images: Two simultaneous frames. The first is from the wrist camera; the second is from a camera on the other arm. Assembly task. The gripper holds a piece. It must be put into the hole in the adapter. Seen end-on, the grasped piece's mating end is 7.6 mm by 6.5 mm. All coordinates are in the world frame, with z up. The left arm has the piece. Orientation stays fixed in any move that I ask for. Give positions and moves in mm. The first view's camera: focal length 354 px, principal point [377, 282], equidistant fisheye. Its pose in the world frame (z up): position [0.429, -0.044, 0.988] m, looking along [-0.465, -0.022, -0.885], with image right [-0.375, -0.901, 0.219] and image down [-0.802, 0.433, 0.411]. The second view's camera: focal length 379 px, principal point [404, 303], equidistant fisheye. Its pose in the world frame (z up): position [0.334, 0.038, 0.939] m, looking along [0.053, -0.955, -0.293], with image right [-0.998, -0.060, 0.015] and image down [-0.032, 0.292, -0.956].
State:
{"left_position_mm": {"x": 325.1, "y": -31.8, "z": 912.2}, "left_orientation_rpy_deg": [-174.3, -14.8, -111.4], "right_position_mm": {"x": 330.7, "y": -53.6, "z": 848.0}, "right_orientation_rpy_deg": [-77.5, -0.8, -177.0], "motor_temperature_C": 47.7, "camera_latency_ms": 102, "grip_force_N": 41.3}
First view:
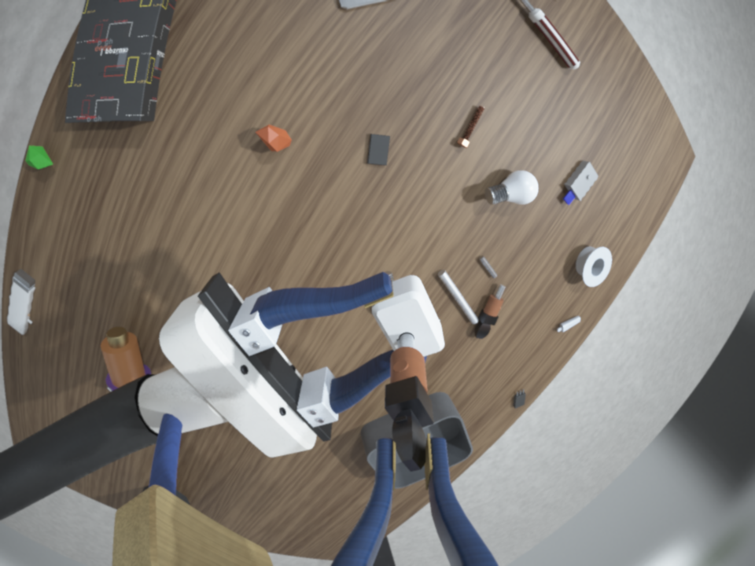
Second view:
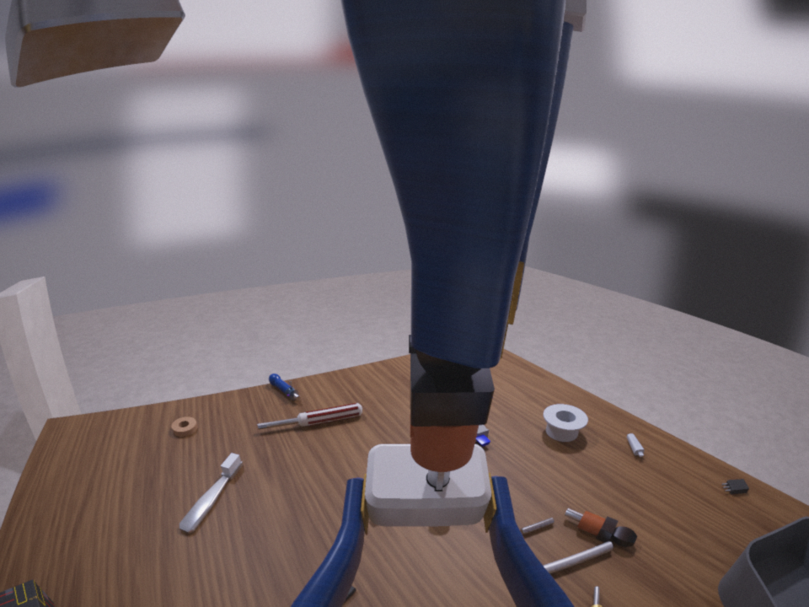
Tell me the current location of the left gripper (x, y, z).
{"x": 325.1, "y": -31.8, "z": 912.2}

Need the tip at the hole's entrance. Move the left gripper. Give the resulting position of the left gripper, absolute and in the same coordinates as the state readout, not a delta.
{"x": 325.2, "y": -31.8, "z": 912.1}

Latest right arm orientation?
[-77.5, -0.8, -177.0]

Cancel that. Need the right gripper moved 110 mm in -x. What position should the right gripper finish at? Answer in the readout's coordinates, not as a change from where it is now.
{"x": 220.7, "y": -53.6, "z": 848.0}
